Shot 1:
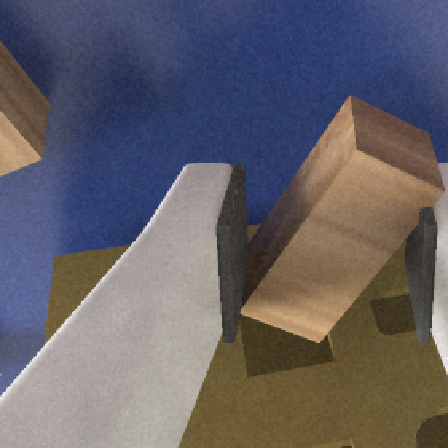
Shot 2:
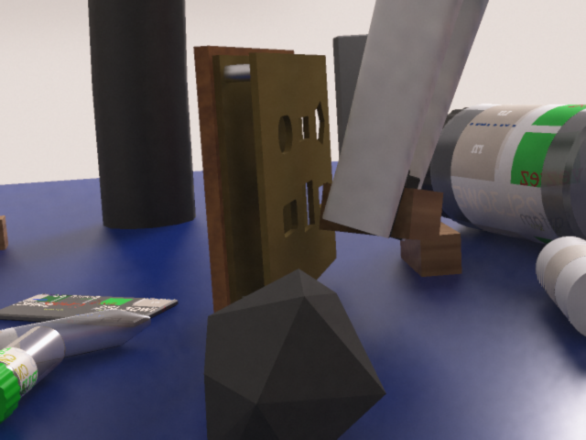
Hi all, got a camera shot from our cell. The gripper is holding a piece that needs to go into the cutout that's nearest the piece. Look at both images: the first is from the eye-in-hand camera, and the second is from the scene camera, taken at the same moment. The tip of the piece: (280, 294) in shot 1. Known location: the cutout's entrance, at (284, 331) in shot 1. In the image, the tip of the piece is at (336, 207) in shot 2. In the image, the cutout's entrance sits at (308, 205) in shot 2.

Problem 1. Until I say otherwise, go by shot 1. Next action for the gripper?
Swing the piece's back end 31 deg to the left and 4 deg nearer to the camera, pivoting on its tip. Roll it 12 deg anticlockwise, as seen from its back end. Move the piece 1 mm nearer to the camera. Then guide it straight in.
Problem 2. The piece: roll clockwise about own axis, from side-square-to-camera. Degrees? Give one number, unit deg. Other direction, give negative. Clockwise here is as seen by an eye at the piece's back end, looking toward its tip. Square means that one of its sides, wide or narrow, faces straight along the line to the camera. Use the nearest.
-25
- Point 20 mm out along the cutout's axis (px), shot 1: (280, 262)
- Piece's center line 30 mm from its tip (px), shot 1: (367, 178)
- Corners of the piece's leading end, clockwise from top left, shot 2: (323, 183), (353, 187), (349, 231), (318, 229)
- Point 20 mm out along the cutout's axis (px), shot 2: (365, 203)
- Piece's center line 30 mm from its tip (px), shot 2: (405, 213)
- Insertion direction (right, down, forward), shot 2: [-0.97, 0.02, 0.24]
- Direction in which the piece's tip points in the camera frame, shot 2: [-0.71, -0.07, 0.70]
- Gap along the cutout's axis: 10 mm
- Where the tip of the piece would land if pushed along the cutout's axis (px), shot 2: (309, 208)
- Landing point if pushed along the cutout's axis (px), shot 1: (282, 326)
